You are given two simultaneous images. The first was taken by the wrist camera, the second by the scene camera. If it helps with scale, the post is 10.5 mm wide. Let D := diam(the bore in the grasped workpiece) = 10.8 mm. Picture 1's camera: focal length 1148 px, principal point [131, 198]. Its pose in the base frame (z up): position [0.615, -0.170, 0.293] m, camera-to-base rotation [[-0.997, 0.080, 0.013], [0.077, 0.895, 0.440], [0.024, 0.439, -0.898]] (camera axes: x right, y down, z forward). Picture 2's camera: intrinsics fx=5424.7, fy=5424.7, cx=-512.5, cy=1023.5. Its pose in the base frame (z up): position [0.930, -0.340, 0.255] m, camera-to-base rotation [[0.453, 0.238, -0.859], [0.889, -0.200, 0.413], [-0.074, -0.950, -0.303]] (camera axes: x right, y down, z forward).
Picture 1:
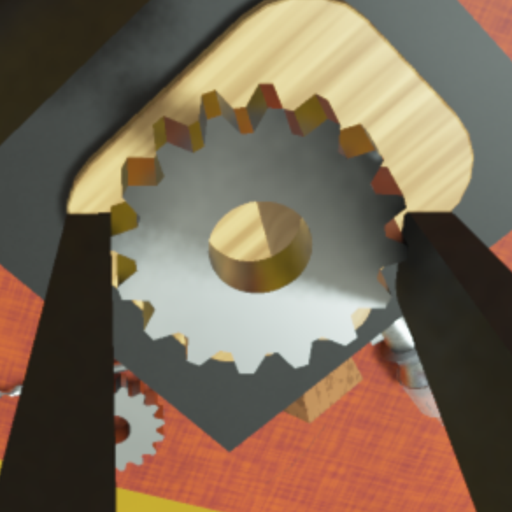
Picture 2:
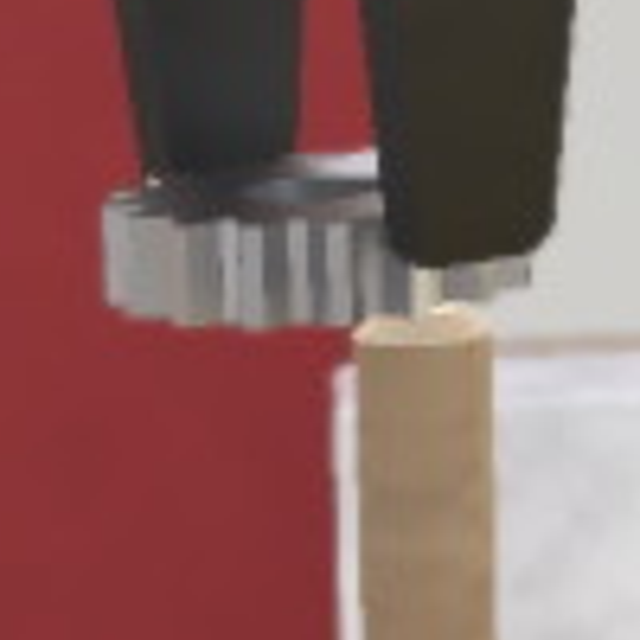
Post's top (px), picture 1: [332, 311]
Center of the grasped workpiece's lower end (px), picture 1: [252, 217]
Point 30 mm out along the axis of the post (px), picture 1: [388, 477]
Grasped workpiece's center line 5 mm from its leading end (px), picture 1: [257, 238]
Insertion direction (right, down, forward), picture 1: [-0.02, -0.44, 0.90]
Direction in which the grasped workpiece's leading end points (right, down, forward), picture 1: [-0.02, -0.43, 0.90]
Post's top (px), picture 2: [421, 306]
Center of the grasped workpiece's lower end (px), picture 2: [319, 286]
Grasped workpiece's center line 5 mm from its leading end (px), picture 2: [317, 219]
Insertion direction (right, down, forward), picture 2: [0.07, 0.95, 0.30]
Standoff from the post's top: 5 mm
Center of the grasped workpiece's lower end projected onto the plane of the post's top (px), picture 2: [321, 354]
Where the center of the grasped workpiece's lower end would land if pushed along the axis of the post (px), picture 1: [246, 197]

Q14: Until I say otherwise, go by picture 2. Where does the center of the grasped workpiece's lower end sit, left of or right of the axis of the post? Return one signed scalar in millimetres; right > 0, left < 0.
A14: -7

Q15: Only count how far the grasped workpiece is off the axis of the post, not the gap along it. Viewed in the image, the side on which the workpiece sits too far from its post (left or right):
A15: Left

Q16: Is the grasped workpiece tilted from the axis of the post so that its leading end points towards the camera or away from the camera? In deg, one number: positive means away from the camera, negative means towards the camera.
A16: 0

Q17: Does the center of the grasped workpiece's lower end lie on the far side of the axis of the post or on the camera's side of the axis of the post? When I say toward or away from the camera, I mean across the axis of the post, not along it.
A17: Camera's side

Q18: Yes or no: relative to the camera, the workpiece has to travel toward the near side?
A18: No
